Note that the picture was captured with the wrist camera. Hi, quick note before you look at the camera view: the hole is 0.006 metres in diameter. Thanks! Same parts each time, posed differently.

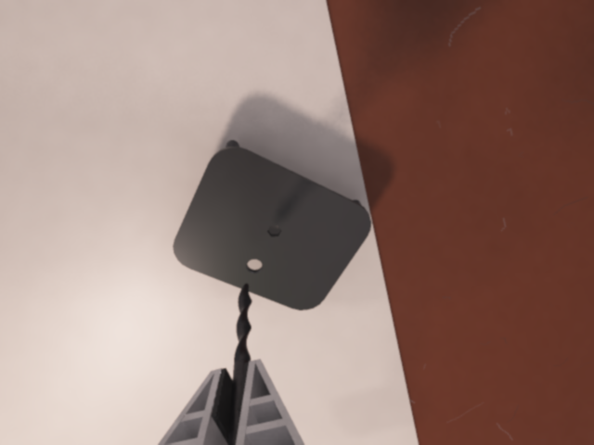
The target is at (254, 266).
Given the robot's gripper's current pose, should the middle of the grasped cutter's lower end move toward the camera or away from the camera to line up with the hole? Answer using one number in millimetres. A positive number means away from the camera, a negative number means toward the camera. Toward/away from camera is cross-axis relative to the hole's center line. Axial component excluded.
2.8

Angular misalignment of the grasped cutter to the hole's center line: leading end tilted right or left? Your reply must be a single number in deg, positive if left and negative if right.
3

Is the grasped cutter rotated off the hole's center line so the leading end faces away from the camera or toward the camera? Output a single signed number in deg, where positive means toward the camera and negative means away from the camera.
2

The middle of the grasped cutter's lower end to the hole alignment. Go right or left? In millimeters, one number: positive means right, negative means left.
2.3
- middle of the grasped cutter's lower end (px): (245, 288)
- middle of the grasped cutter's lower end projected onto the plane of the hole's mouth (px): (249, 259)
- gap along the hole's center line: 18.5 mm

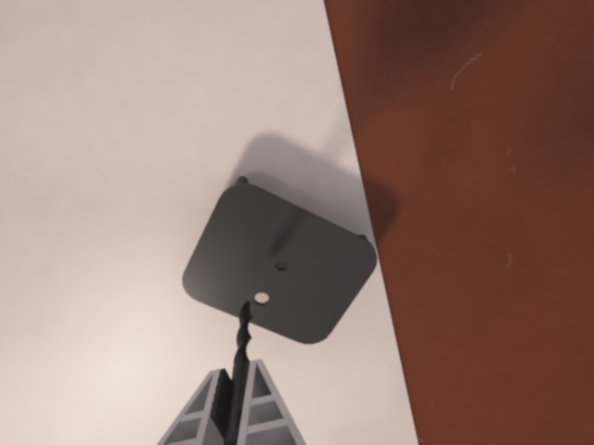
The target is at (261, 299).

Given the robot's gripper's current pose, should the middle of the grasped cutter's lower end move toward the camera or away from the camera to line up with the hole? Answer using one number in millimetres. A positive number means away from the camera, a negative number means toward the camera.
6.3

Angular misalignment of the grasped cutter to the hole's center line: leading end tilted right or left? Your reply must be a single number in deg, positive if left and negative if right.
2

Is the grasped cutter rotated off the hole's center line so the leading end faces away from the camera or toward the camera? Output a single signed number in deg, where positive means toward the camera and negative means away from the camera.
-5

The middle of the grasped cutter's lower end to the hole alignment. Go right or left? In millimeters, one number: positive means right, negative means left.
5.1
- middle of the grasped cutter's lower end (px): (246, 306)
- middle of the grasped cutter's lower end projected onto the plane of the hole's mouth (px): (250, 284)
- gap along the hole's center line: 14.5 mm

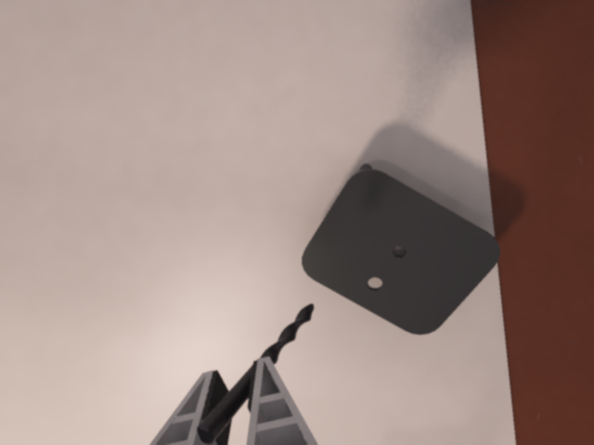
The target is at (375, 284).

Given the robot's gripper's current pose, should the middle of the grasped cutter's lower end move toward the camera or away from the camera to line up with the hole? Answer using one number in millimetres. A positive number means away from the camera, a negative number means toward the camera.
4.3

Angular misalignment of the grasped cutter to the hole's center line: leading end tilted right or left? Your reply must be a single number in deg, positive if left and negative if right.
-16

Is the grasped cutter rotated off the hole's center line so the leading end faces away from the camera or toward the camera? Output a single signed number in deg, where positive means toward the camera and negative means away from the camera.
-3

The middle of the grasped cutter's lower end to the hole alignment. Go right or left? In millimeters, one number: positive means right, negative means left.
23.0
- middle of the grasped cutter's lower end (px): (310, 308)
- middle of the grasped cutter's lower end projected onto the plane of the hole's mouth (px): (320, 268)
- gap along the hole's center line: 28.9 mm

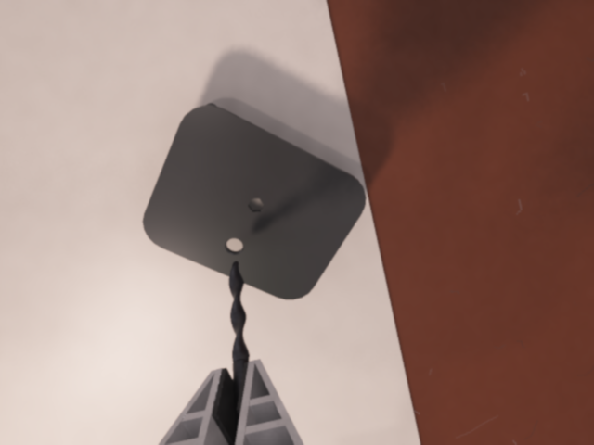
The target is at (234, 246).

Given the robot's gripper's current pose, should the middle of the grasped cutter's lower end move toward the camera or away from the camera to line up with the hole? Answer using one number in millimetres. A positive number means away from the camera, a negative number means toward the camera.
-1.0

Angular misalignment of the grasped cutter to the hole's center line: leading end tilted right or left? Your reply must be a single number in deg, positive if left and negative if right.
15

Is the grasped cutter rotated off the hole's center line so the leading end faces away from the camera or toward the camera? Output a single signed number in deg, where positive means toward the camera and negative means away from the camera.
20

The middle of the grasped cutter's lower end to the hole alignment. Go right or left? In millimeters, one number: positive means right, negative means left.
-2.0
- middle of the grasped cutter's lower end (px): (235, 265)
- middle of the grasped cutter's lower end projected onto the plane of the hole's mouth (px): (239, 250)
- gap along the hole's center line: 10.0 mm

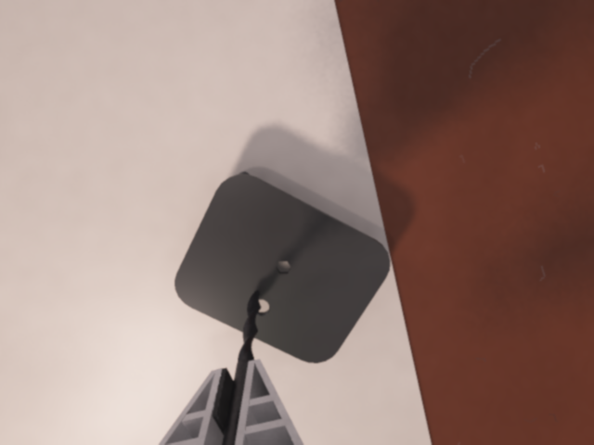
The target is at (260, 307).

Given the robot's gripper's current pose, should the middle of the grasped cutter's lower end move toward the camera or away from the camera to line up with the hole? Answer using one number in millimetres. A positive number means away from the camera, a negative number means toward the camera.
4.5

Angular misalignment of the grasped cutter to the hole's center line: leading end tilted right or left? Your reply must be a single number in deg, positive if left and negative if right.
4

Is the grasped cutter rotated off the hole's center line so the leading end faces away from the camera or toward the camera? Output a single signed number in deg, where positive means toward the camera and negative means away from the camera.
8

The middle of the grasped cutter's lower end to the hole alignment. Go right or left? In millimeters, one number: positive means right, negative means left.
2.8
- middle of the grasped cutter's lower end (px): (256, 295)
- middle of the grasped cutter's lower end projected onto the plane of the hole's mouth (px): (256, 294)
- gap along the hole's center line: 0.5 mm

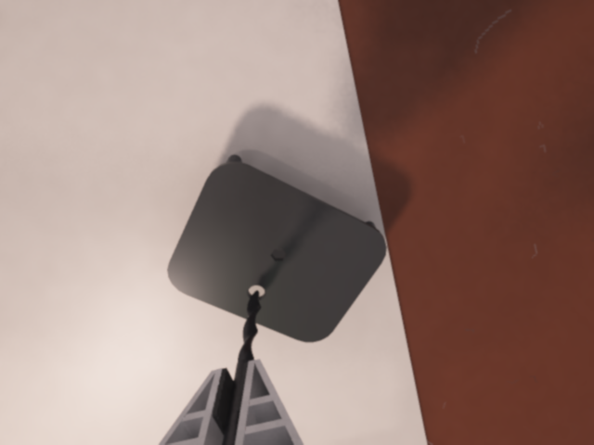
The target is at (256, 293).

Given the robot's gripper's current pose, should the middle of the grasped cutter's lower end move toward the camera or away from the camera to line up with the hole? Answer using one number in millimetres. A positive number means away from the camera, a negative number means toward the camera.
0.0

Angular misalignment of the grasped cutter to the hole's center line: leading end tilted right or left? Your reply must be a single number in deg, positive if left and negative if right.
0

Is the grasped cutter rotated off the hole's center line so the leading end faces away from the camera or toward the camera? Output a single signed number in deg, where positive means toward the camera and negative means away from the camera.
0

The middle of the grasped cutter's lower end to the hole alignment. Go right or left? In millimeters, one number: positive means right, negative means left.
0.0
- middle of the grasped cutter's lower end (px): (256, 295)
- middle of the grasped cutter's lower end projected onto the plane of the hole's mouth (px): (256, 293)
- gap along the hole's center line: 1.5 mm
